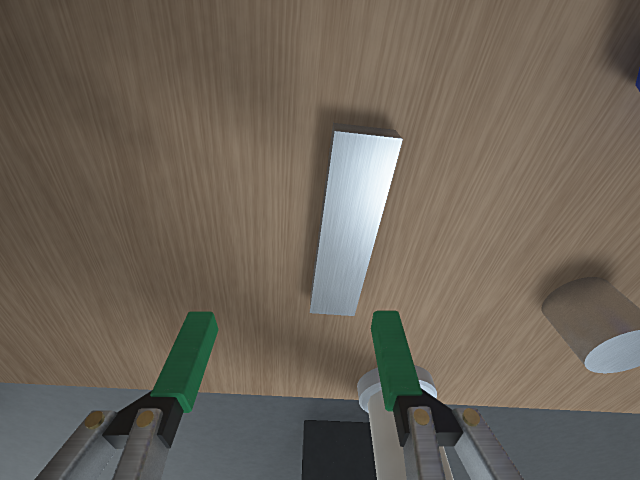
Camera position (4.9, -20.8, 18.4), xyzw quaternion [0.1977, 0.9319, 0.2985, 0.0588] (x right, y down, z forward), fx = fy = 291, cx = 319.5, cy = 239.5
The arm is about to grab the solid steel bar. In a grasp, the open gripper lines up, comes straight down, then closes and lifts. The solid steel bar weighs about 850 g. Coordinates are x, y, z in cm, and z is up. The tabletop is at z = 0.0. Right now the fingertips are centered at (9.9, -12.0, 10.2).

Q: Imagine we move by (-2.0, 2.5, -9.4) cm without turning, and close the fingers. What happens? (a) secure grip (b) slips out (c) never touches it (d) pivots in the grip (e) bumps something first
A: a

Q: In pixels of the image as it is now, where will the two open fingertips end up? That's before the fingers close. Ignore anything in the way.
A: (297, 229) and (389, 229)

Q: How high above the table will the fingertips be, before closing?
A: 0.8 cm

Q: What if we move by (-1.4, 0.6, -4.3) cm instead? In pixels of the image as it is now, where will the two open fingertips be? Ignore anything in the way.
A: (267, 257) and (388, 257)

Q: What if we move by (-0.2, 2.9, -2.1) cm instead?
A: (263, 321) and (386, 320)

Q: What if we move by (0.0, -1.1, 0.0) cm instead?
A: (200, 304) and (363, 304)

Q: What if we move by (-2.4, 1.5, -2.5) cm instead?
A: (286, 286) and (417, 286)

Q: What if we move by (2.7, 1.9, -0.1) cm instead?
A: (194, 358) and (330, 357)

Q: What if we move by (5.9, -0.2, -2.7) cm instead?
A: (139, 307) and (261, 306)

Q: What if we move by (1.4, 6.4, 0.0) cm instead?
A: (263, 395) and (383, 394)

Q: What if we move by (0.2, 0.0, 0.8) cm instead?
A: (207, 337) and (370, 336)
